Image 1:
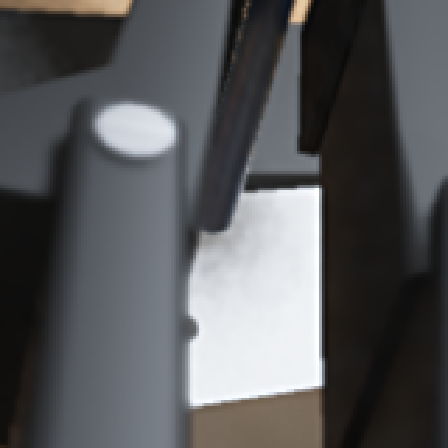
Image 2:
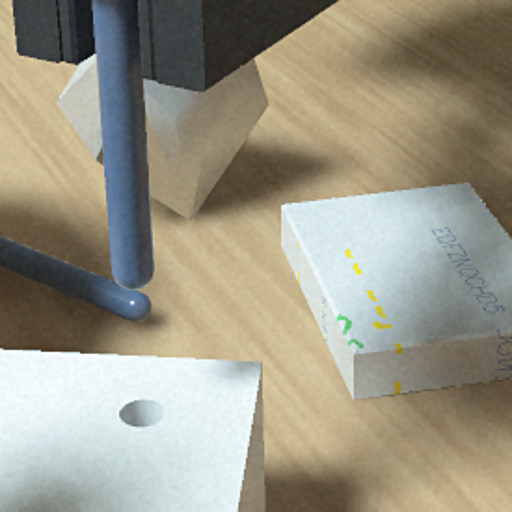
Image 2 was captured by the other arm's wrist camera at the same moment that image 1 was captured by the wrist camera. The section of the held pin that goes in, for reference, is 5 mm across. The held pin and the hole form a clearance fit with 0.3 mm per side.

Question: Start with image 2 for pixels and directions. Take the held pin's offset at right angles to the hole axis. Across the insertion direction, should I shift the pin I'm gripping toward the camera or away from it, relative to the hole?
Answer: I should shift it toward the camera.
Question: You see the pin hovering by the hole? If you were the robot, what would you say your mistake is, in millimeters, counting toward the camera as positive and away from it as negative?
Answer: -1.0 mm
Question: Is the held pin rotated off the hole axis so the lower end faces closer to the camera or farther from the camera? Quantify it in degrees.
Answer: 0°
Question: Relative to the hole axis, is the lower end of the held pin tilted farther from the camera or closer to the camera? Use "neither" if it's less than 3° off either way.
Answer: neither
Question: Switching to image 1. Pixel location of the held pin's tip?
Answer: [209, 229]
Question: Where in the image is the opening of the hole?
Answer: [177, 326]
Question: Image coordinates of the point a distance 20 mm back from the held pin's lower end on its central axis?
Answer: [246, 93]
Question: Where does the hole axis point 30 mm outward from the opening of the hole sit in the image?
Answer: [228, 139]
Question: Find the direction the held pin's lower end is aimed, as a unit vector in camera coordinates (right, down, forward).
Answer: [-0.24, 0.86, 0.45]
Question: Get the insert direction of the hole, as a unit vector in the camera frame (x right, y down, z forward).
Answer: [-0.24, 0.86, 0.45]
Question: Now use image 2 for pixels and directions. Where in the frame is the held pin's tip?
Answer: [134, 286]
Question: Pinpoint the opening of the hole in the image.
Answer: [142, 413]
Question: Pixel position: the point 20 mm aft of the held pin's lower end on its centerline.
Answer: [124, 131]
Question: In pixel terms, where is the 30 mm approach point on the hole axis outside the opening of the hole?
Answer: [127, 193]
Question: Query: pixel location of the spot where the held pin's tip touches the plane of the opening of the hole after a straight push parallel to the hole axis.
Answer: [142, 408]
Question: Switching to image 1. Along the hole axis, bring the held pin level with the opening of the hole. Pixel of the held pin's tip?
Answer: [181, 332]
